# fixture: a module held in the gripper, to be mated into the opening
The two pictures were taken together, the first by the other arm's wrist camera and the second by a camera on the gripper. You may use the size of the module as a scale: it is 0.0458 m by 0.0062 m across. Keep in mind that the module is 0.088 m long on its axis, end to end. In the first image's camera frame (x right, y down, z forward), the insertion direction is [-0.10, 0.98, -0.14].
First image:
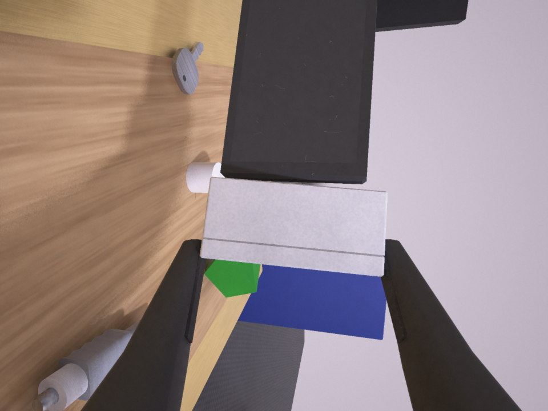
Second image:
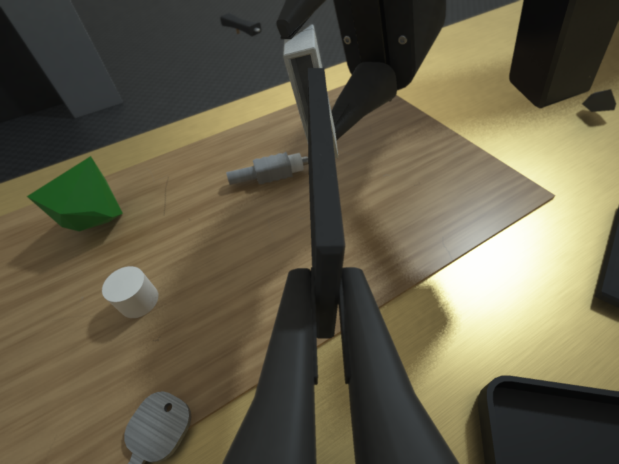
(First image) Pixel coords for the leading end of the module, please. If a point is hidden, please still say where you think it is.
(290, 180)

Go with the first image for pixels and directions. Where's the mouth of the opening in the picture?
(296, 187)

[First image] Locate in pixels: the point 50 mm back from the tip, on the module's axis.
(303, 35)

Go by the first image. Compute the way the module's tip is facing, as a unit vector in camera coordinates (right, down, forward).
[-0.10, 0.99, -0.14]

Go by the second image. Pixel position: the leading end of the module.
(315, 121)

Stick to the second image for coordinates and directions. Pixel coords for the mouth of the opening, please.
(314, 113)

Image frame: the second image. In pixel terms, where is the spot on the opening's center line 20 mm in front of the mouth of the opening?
(315, 140)

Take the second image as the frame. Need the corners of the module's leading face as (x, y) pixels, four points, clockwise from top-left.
(310, 69), (320, 69), (318, 161), (310, 161)

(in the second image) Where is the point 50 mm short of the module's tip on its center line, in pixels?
(320, 203)

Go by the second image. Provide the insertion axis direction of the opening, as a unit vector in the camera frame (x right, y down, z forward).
[-0.02, -0.76, 0.65]

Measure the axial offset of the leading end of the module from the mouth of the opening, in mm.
2.2 mm

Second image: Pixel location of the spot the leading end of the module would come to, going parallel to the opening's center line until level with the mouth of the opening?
(315, 118)

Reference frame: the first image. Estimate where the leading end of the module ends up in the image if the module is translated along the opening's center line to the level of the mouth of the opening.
(289, 187)

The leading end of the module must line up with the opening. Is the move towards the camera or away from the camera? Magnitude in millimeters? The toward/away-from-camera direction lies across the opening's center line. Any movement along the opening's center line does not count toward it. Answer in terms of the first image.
Towards, 0.1 mm

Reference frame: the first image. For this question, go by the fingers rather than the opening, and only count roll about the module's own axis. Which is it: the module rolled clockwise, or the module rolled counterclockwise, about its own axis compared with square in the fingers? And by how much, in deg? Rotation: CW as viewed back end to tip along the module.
0°

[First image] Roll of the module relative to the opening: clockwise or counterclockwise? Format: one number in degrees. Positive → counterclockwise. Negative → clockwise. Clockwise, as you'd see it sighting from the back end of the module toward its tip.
-13
